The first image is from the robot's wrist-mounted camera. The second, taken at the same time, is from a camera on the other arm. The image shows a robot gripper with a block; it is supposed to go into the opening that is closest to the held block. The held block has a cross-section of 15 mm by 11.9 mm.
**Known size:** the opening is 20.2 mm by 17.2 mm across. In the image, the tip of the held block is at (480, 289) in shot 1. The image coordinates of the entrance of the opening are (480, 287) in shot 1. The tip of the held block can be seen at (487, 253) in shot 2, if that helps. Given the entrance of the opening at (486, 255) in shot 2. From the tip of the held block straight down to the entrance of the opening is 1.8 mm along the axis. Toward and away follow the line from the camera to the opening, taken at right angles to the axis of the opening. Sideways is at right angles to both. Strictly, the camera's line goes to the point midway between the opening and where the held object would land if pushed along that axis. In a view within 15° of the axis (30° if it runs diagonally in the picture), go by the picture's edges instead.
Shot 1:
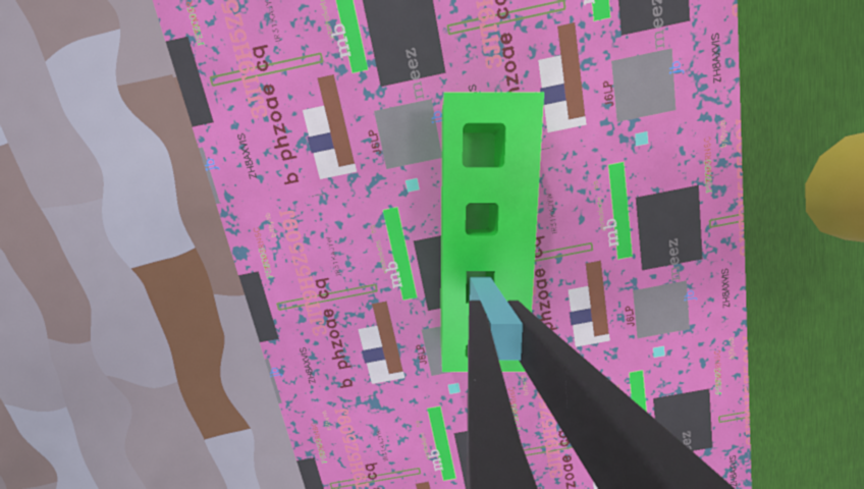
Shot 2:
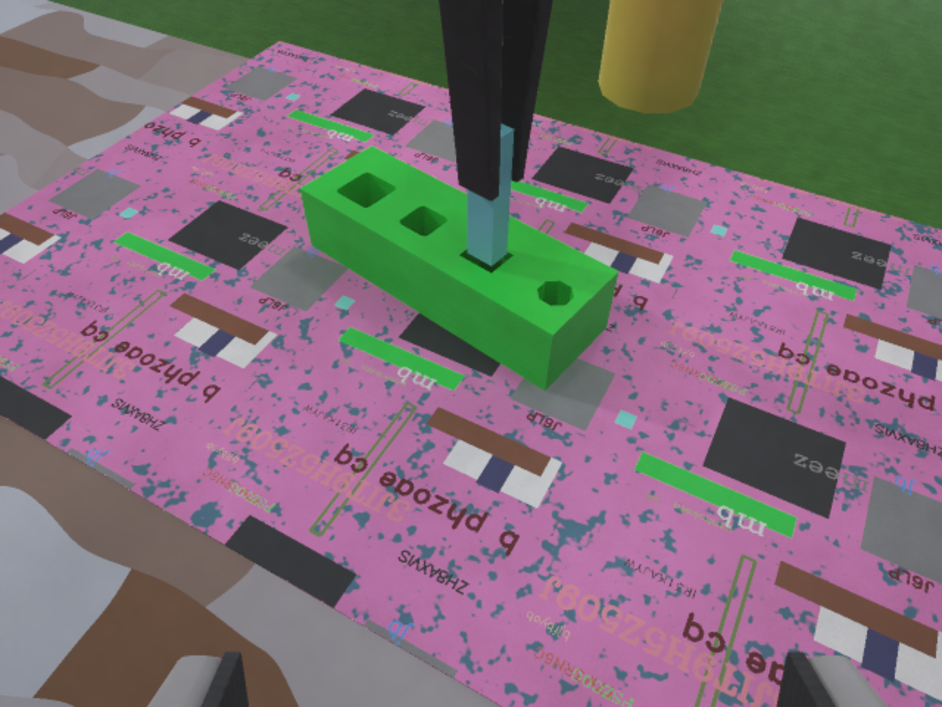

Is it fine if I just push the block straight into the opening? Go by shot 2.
Yes. It's lined up and straight, so push it straight in.

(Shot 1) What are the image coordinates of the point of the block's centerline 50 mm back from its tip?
(497, 324)

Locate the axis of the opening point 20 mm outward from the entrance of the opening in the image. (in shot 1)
(485, 298)

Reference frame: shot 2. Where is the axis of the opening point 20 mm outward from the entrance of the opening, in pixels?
(487, 222)

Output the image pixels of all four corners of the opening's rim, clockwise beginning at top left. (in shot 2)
(458, 255), (481, 237), (513, 255), (491, 273)

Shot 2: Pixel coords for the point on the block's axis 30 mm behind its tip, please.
(488, 201)

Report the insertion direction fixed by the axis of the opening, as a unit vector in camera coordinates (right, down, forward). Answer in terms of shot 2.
[-0.01, 0.66, 0.75]

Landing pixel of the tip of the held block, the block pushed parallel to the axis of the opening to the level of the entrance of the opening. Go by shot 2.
(487, 256)

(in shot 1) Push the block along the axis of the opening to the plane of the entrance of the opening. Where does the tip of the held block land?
(479, 288)
